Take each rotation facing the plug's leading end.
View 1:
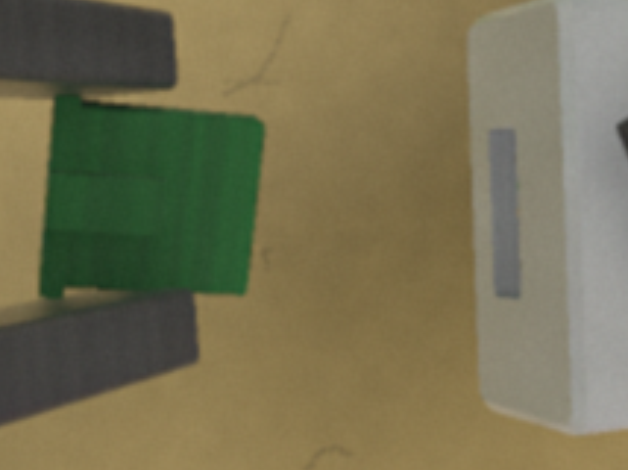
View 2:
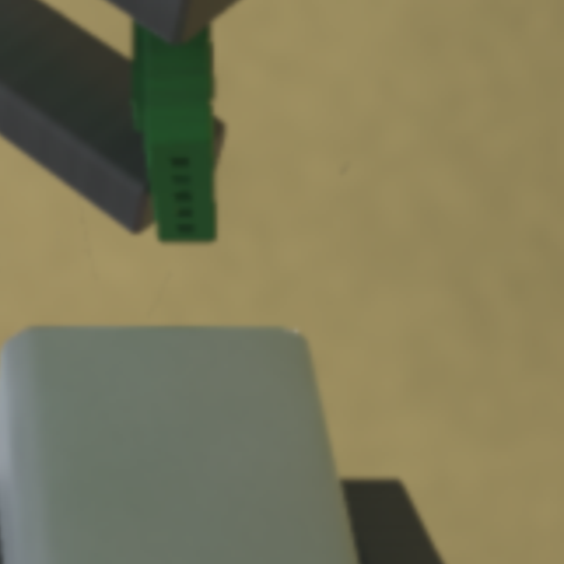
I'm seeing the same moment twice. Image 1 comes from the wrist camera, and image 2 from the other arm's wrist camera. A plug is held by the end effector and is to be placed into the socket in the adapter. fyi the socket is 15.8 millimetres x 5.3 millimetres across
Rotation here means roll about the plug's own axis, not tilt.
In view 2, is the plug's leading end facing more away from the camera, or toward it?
Toward
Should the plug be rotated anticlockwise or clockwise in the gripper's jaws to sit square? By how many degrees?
Clockwise, 12°
